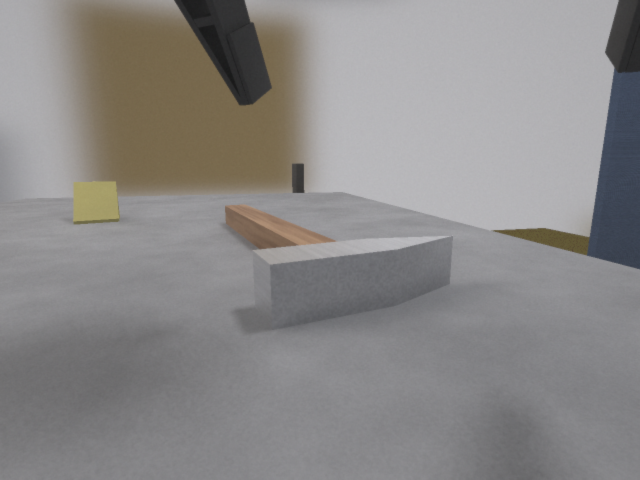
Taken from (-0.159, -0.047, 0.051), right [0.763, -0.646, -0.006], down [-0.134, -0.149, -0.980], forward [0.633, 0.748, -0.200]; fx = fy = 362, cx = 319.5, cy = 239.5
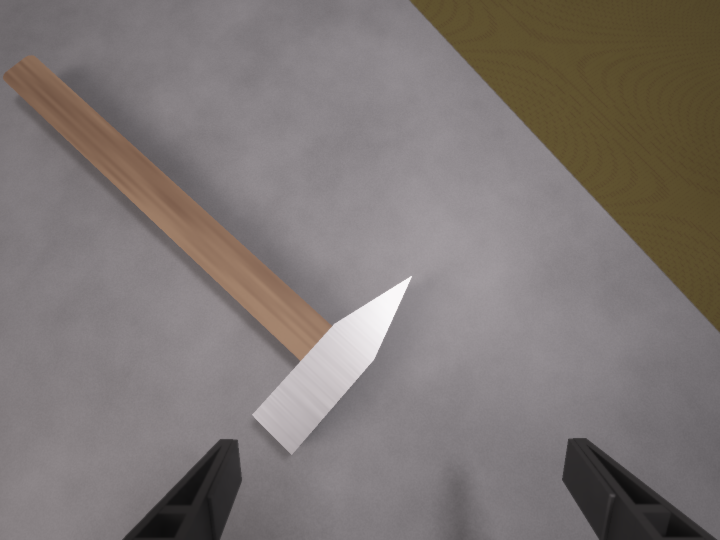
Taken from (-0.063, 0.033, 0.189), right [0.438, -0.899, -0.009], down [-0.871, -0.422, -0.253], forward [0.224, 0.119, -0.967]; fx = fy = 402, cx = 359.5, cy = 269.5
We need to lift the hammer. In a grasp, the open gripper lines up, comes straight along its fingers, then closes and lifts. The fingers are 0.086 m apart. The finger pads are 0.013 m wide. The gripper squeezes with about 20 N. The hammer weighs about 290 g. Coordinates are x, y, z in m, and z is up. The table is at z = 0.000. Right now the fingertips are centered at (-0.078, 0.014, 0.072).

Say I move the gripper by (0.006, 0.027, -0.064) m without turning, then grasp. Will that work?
Yes

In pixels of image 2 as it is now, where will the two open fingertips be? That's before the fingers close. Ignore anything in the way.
(236, 385) and (436, 384)

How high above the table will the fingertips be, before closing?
0.009 m

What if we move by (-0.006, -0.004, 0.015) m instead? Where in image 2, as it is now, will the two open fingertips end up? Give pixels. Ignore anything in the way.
(223, 506) and (606, 506)

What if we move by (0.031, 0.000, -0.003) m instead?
(296, 355) and (594, 353)

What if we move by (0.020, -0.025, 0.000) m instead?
(357, 432) and (677, 431)
